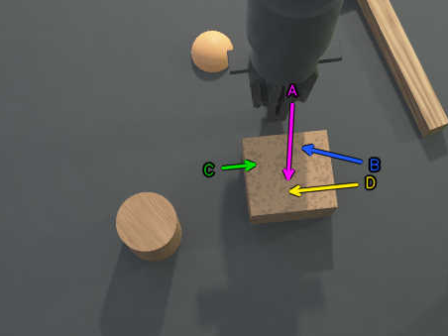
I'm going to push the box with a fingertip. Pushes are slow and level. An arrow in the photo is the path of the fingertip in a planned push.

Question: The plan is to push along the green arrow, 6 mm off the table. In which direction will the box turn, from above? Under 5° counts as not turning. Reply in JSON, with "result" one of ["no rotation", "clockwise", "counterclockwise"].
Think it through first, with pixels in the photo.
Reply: The push goes from (222, 168) to (253, 164).
In the photo, it goes mostly right.
The center of mass is at (287, 178).
The push's line passes above the center of mass.
Pushing right, above the center of mass, turns it clockwise.
Answer: {"result": "clockwise"}
